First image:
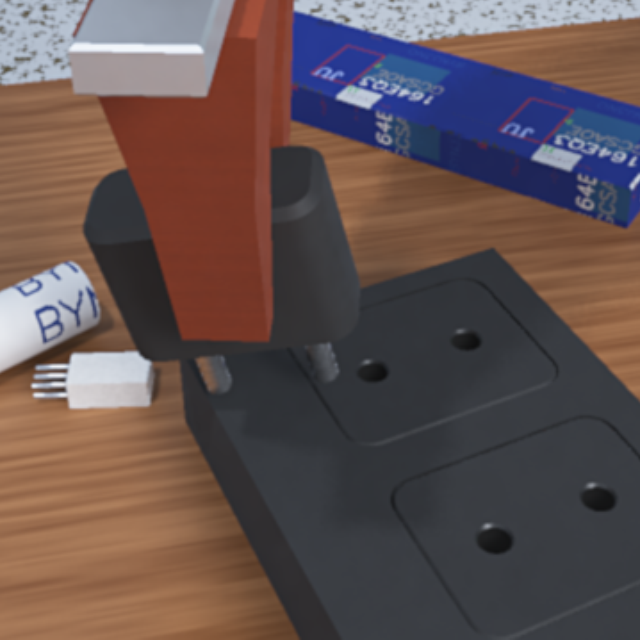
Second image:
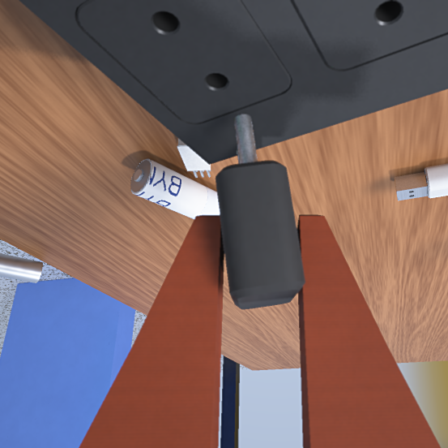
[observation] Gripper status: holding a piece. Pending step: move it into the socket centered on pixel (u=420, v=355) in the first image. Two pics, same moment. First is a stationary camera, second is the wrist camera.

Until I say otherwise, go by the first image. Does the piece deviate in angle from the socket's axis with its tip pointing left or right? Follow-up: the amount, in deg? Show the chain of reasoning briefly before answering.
Tip at (273, 380)
10 mm back along its center line: (258, 342)
If it were straight, that would be at (271, 336)
The difference has a component of 11.8 px left
At about 5.91 px/mm, that's 11.8 / 5.91 = 2.0 mm
Its tail end leans asin(2.0 / 10) = 12° that way, so its tip points right
Final answer: 12° right

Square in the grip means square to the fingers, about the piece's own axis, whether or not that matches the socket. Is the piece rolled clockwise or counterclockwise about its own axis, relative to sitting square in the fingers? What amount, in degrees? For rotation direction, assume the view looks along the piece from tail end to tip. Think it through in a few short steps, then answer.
Across its tip, its midline runs from (209, 387) to (338, 373)
Square in the fingers, that would run from (208, 388) to (338, 372)
So it's rolled about 1° clockwise
Final answer: 1° clockwise

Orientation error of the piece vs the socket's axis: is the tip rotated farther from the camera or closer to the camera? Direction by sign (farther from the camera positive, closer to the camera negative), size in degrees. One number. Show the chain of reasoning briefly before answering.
Tip at (273, 380)
10 mm back along its center line: (258, 342)
If it were straight, that would be at (271, 336)
The difference has a component of 4.9 px closer to the camera
At about 3.91 px/mm, that's 4.9 / 3.91 = 1.3 mm
Its tail end leans asin(1.3 / 10) = 7° that way, so its tip points farther from the camera
Final answer: 7

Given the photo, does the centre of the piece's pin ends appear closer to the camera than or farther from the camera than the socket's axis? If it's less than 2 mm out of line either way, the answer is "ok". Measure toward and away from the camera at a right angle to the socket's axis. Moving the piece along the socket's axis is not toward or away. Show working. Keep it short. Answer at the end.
The first image: tip at (273, 380), socket at (420, 355)
The second image: tip at (243, 133), socket at (193, 54)
Let g be the gap along the axis, d the offset away from the first image's camera, and s the offset to the right in the first image
s ≈ -26.0 mm
In the first image it looks -5.2 mm out along the axis: 0.75 g + 0.66 d + 0.05 s = -5.2
In the second image it looks 15.1 mm across the axis (right is positive): -0.97 d - 0.26 s = 15.1
Solving: g = 2.4 mm, d = -8.6 mm
Final answer: closer

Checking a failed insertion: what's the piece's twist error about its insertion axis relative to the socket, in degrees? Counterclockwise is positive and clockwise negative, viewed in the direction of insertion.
-29°

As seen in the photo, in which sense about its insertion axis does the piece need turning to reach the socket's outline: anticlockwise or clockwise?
anticlockwise
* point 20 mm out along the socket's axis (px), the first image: (422, 266)
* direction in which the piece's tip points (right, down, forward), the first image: [0.21, 0.77, 0.60]
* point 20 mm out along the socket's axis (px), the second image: (187, 126)
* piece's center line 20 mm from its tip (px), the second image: (253, 203)
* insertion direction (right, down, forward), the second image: [-0.02, -0.91, 0.42]
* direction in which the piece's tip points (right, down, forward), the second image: [-0.15, -0.96, 0.23]
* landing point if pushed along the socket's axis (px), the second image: (243, 126)
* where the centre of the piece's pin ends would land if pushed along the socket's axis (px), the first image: (273, 390)
